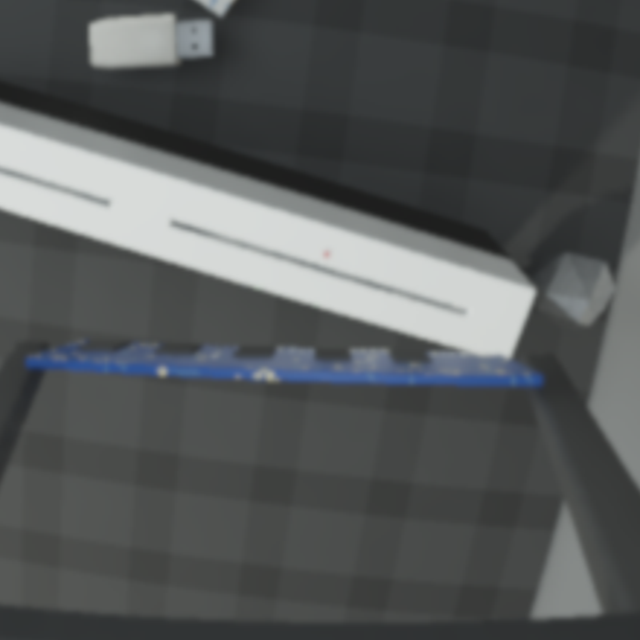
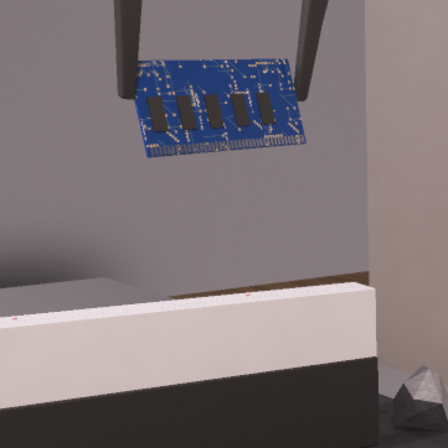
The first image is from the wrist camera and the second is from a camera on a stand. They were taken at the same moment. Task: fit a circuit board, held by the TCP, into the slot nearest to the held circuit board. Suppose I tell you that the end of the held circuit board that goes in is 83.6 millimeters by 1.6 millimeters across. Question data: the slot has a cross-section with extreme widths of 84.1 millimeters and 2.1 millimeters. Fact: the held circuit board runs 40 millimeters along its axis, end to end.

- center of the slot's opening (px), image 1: (321, 268)
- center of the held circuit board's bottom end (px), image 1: (291, 352)
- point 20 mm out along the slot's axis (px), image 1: (323, 289)
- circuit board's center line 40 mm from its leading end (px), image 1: (280, 375)
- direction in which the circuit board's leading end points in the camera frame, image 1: [0.04, 0.03, 1.00]
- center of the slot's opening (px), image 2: (250, 297)
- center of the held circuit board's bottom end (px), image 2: (231, 150)
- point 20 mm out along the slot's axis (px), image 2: (249, 253)
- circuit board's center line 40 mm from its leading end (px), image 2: (212, 60)
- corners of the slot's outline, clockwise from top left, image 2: (161, 305), (331, 288), (333, 289), (163, 306)
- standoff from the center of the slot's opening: 66 mm
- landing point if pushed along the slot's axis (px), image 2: (237, 299)
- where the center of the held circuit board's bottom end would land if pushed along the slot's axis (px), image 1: (293, 268)
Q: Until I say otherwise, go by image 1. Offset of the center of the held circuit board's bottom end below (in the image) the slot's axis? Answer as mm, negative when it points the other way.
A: 0
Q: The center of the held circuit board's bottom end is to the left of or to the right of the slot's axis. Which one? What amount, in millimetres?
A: left, 7 mm
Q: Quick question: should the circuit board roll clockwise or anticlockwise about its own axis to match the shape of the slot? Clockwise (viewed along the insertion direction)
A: clockwise
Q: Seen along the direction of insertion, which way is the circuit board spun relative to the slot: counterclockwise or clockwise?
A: It's spun counterclockwise.
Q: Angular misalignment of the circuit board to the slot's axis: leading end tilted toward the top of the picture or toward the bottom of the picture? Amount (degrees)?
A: down, 14°
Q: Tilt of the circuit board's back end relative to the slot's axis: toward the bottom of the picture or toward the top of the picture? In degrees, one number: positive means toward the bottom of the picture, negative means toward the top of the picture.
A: -14
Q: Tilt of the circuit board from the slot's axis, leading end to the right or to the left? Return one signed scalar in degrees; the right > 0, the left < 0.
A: 2
